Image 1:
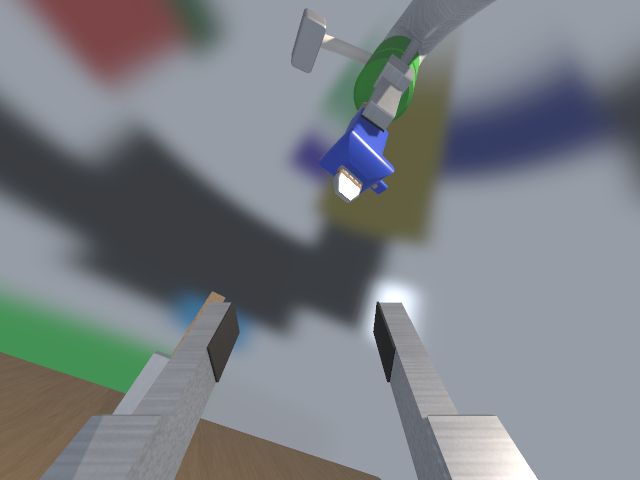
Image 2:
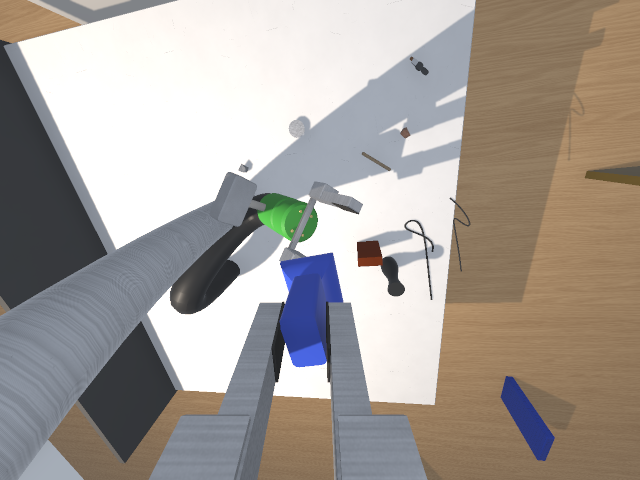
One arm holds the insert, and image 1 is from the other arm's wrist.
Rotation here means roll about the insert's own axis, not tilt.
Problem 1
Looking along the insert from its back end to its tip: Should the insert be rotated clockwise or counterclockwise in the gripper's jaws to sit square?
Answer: Clockwise

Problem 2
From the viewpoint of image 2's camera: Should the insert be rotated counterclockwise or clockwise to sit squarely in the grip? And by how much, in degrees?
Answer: 12° clockwise

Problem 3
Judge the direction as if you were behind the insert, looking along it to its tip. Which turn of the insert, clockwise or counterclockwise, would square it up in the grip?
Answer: Clockwise

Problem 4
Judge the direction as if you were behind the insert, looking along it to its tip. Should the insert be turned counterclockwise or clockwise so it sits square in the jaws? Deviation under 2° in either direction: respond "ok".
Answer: Clockwise
